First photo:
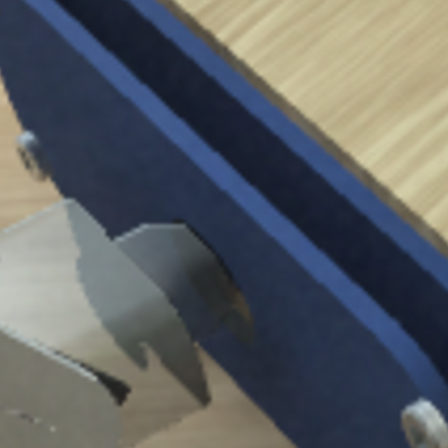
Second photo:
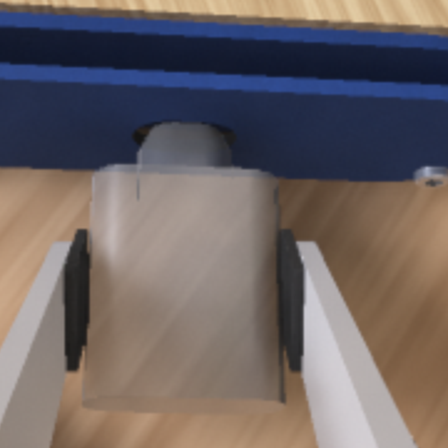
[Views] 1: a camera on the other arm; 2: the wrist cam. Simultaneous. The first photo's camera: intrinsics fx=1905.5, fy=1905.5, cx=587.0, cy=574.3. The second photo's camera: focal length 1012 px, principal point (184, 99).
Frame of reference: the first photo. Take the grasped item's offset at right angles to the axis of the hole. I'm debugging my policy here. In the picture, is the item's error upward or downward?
Upward

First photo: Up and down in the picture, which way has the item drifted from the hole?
Up

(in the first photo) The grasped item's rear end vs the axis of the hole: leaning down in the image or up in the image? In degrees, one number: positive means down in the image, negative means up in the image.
0

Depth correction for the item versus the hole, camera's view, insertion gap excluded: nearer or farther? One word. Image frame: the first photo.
farther

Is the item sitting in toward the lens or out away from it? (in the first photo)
in

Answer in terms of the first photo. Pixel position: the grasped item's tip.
(206, 265)

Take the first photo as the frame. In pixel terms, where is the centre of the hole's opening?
(212, 281)

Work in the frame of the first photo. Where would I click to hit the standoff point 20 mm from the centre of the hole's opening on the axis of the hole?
(46, 367)

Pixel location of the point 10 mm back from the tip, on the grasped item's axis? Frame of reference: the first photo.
(123, 308)

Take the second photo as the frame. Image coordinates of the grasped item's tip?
(185, 132)

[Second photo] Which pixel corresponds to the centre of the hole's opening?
(184, 137)

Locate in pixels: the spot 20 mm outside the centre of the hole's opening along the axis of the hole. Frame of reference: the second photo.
(184, 259)

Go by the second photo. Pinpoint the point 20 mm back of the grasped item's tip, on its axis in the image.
(184, 256)

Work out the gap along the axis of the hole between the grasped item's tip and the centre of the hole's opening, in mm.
0.2

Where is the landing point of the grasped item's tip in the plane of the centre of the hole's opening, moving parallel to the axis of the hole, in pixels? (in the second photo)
(185, 131)

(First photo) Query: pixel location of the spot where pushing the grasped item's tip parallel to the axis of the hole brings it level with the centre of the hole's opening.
(208, 264)
